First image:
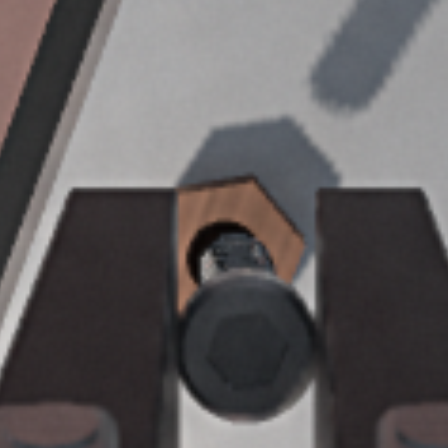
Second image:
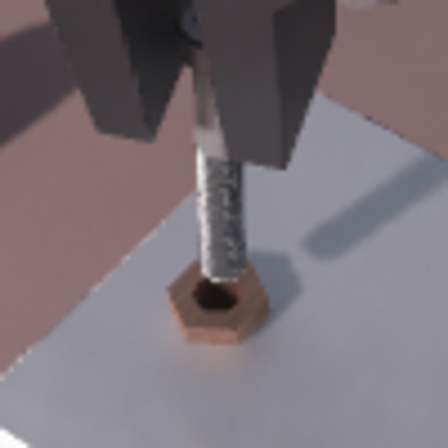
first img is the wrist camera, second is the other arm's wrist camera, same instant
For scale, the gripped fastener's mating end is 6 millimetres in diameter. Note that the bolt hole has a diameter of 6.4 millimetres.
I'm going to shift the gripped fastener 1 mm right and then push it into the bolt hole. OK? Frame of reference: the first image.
No. That move goes the wrong way. Tilt the gripped fastener's tail end 6.1 degrees down in the image, pivoting on its tip. Move the gripped fastener 1 mm left. Then push it straight in.
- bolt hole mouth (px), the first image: [224, 258]
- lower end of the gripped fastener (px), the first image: [237, 269]
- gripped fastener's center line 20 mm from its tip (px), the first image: [241, 304]
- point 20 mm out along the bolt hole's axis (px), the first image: [222, 320]
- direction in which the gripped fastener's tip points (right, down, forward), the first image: [-0.02, 0.07, 1.00]
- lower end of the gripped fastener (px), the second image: [223, 266]
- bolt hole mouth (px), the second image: [217, 293]
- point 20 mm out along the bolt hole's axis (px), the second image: [205, 193]
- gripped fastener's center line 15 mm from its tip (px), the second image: [220, 182]
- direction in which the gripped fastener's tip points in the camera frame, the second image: [0.00, 0.71, 0.71]
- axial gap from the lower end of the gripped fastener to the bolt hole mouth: 5 mm
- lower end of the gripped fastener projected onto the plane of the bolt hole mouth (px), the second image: [226, 292]
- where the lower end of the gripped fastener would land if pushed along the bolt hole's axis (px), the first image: [237, 253]
